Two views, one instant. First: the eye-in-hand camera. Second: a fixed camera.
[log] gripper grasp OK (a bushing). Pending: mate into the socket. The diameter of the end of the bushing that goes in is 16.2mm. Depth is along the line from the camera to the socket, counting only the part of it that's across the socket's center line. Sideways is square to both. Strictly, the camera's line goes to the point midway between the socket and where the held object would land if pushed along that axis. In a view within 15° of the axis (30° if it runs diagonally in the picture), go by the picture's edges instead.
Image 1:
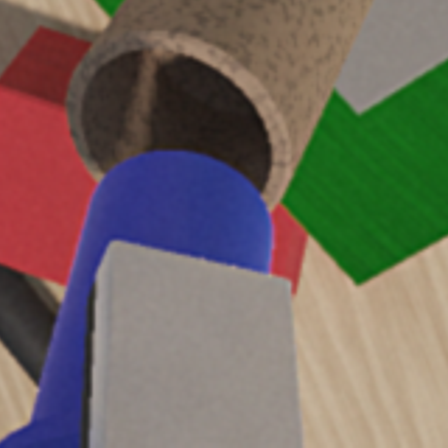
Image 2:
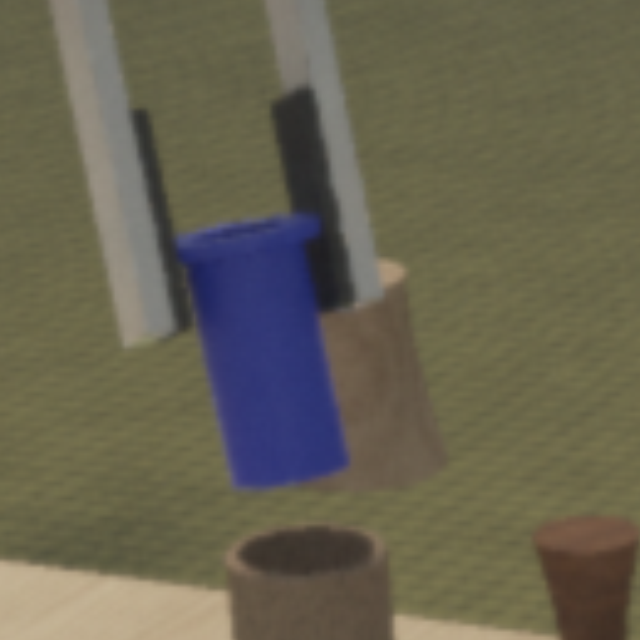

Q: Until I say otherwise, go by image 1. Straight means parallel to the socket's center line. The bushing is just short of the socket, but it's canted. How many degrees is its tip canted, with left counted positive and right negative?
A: +12°
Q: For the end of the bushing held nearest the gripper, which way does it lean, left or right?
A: right
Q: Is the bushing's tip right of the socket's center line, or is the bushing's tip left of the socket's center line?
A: Right
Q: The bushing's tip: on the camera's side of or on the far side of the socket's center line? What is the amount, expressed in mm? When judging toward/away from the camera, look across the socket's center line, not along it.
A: 0.0 mm
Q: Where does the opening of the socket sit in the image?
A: (174, 137)
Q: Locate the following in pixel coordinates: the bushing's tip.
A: (179, 227)
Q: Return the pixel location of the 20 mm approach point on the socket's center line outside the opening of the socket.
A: (89, 282)
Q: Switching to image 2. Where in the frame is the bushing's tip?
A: (291, 474)
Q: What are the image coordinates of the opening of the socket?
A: (306, 550)
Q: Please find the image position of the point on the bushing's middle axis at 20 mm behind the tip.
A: (259, 328)
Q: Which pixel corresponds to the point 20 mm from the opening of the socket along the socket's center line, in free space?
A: (293, 408)
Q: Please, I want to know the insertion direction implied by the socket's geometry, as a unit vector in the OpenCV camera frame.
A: [0.00, 0.89, 0.46]
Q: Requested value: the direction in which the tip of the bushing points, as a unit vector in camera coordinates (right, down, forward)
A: [0.16, 0.93, 0.32]
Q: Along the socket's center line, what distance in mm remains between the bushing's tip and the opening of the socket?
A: 9.4 mm
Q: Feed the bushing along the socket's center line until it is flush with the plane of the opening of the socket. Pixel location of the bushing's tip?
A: (297, 540)
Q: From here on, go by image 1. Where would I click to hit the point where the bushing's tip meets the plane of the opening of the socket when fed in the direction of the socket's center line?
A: (215, 162)
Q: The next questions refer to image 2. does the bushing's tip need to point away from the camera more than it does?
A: yes
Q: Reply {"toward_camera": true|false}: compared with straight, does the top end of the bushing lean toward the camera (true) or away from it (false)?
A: {"toward_camera": false}
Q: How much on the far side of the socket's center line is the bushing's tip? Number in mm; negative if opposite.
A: 4.2
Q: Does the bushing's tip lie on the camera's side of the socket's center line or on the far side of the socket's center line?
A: Far side
